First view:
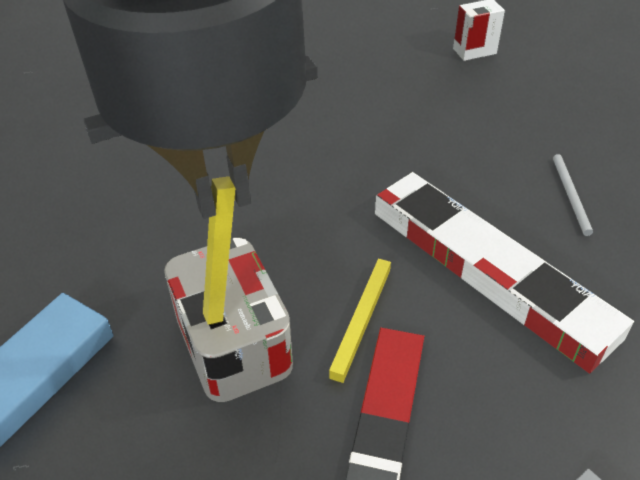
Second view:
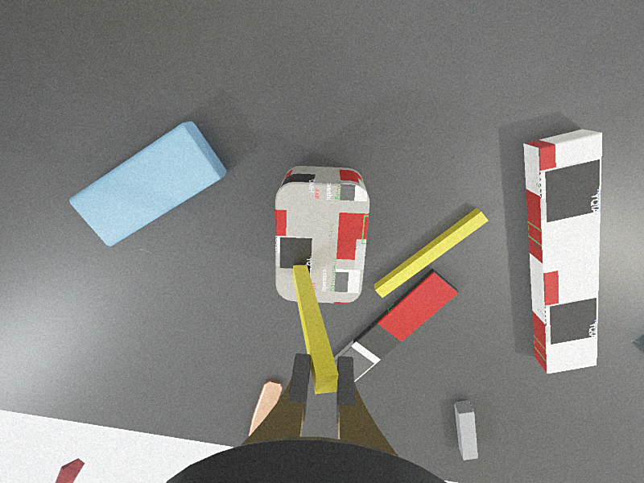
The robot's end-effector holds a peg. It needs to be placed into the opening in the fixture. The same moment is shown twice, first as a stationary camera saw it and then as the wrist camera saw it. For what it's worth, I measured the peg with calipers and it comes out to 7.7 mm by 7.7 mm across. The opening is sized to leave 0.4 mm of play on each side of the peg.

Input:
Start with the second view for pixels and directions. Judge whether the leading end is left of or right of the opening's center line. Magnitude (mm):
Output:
Left, 1.3 mm
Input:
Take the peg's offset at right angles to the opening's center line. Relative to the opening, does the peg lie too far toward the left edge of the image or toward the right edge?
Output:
It lies too far toward the left edge.
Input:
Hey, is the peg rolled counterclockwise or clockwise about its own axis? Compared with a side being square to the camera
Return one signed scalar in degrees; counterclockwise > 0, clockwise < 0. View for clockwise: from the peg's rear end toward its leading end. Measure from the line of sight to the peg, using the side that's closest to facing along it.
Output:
-12.9
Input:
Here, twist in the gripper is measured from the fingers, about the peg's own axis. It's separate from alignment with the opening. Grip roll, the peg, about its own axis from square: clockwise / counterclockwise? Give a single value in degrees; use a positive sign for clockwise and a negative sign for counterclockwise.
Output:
0.0
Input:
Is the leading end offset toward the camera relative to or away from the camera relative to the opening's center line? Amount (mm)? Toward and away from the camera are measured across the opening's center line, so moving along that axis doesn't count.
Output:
Toward, 1.0 mm
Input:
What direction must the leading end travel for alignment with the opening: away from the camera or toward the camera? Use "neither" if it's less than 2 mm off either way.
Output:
neither
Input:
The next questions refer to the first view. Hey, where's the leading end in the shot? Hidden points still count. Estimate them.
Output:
(212, 317)
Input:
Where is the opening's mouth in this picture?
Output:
(216, 320)
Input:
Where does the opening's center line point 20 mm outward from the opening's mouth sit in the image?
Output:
(211, 294)
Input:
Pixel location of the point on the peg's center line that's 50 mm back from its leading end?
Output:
(218, 241)
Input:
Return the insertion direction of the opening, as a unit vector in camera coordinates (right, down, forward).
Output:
[0.02, 0.69, 0.72]
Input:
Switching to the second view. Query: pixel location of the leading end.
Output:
(299, 271)
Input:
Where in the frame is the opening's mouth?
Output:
(302, 271)
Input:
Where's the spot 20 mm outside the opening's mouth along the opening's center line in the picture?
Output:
(299, 290)
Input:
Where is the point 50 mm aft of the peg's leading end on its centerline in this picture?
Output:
(312, 326)
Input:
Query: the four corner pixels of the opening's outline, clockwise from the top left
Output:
(294, 264), (310, 265), (309, 278), (294, 278)
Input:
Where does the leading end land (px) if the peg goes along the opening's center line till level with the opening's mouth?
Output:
(300, 269)
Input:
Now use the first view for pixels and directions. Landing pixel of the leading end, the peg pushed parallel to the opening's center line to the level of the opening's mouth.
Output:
(213, 319)
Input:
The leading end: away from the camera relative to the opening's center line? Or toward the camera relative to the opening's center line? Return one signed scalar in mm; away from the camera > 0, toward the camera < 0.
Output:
+0.9
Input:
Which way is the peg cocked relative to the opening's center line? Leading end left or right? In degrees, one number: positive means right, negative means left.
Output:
-10.5
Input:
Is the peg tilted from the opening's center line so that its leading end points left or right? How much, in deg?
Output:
Left, 10.5°
